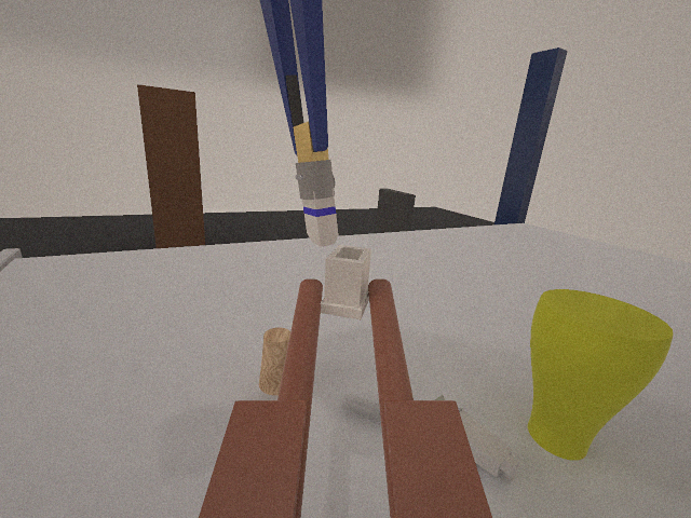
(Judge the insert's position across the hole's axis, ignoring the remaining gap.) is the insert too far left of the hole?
yes
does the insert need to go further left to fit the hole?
no
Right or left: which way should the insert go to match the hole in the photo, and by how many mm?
Right, 11.9 mm
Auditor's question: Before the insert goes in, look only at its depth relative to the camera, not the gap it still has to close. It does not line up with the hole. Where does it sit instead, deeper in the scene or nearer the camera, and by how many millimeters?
Nearer the camera, 6.1 mm
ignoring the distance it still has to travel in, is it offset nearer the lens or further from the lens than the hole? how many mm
nearer the lens, 6.1 mm
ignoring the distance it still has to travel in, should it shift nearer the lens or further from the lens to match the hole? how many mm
further from the lens, 6.1 mm
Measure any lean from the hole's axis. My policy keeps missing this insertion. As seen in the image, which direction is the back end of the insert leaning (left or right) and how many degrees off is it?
Left, 9 degrees
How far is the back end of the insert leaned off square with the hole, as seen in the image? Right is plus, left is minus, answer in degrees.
-9°
